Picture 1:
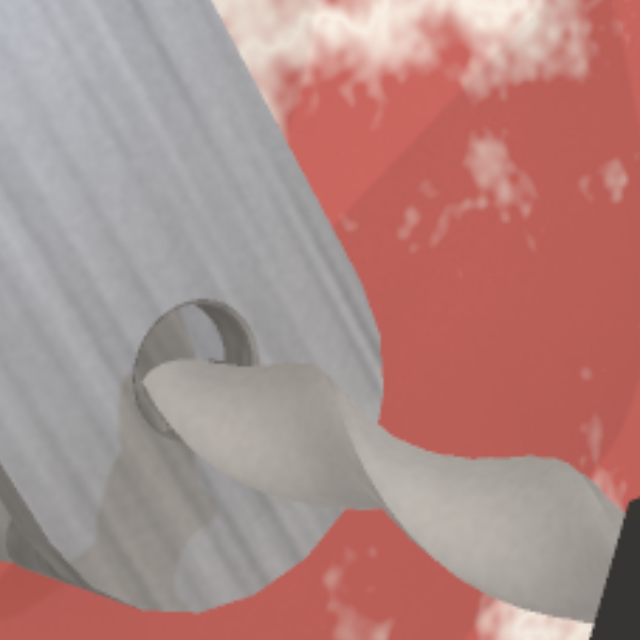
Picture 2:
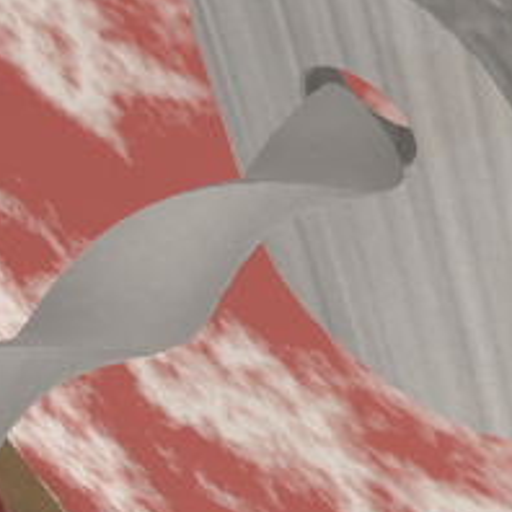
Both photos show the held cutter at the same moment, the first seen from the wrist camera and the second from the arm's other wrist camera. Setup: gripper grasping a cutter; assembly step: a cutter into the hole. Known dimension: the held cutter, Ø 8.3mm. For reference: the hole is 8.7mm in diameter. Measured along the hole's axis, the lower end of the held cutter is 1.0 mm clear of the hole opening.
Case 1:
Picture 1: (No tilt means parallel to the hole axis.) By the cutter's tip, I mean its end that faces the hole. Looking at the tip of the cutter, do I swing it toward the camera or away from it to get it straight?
Away
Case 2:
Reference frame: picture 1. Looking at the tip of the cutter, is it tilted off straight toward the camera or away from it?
Toward
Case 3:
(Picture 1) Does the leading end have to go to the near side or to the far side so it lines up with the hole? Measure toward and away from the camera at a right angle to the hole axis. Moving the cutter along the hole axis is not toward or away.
Far side
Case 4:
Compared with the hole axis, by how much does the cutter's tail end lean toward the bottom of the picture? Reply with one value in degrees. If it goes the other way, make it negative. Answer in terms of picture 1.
+9
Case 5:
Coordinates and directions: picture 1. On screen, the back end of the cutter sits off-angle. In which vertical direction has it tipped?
Down
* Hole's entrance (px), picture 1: [197, 370]
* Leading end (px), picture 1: [191, 387]
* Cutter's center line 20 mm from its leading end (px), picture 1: [409, 478]
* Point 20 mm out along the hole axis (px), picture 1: [376, 400]
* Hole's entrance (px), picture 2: [355, 117]
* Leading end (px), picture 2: [364, 132]
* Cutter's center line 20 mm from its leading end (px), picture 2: [163, 273]
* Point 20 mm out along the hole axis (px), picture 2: [177, 315]
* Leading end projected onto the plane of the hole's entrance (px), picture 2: [372, 122]
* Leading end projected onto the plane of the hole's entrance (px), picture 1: [182, 385]
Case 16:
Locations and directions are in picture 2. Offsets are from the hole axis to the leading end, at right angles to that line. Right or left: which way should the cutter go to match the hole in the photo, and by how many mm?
Left, 1.0 mm
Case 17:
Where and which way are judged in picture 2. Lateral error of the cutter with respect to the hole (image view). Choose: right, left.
Right
